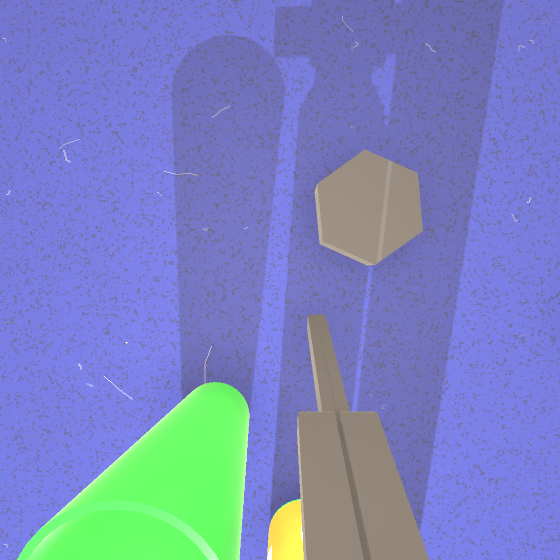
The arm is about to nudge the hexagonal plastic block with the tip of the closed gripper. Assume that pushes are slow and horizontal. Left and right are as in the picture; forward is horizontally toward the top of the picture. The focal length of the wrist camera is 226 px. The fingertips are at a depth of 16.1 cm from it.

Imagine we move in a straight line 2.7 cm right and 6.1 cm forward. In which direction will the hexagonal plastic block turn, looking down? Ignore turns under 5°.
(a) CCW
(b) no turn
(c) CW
b

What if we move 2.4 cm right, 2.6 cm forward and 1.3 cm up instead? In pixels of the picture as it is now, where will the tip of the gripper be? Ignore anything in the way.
(356, 285)

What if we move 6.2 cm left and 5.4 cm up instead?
(201, 343)

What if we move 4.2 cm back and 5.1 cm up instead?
(330, 427)

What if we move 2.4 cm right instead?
(349, 321)
